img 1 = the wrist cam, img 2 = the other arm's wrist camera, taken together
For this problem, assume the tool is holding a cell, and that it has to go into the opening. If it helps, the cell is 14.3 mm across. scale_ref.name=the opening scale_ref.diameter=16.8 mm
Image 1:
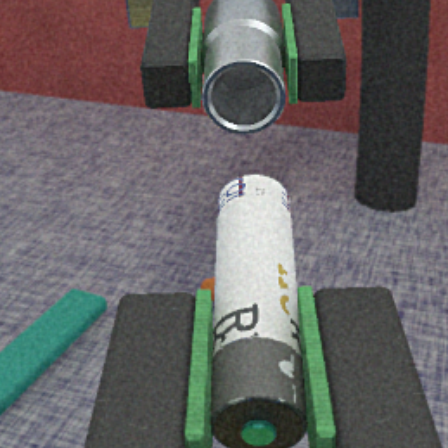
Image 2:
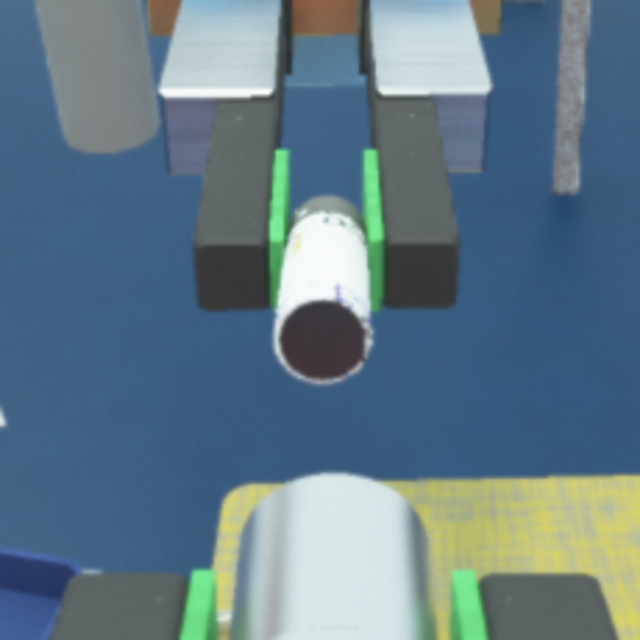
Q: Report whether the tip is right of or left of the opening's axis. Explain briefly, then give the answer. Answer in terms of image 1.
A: Tip at (253, 201), opening at (243, 98)
Gap along the axis ≈ 46.6 mm
Pushed straight in, it lands at (250, 98)
Its miss has a component of 6.6 px right
Scale that way ≈ 3.93 px/mm
Offset = 6.6 / 3.93 = 1.7 mm
So: right

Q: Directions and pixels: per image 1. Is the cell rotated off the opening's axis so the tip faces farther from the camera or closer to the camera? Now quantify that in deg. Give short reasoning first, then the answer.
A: Tip at (253, 201)
50 mm back along its center line: (258, 428)
If it were straight, that would be at (260, 400)
The difference has a component of 30.3 px farther from the camera
At about 4.98 px/mm, that's 30.3 / 4.98 = 6.1 mm
Its back end leans asin(6.1 / 50) = 7° that way, so its tip points closer to the camera
So: closer, 7°

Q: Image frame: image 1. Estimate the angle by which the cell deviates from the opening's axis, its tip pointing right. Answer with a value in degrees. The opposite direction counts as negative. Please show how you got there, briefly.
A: Tip at (253, 201)
50 mm back along its center line: (258, 428)
If it were straight, that would be at (260, 400)
The difference has a component of 2.5 px left
At about 6.99 px/mm, that's 2.5 / 6.99 = 0.4 mm
Its back end leans asin(0.4 / 50) = 0° that way
So: 0
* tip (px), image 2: (322, 340)
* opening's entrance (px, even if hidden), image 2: (333, 548)
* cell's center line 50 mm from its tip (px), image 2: (327, 232)
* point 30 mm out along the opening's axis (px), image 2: (333, 402)
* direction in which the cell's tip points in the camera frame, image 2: [-0.01, 0.37, -0.93]
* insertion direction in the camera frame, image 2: [0.00, 0.48, -0.88]
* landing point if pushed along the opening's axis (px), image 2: (319, 550)

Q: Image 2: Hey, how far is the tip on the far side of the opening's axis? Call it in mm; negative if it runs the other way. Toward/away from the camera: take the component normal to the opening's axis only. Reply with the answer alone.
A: 0.2

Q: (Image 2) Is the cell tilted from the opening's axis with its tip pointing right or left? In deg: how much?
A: left, 1°

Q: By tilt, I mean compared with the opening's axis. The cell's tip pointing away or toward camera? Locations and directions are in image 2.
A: toward
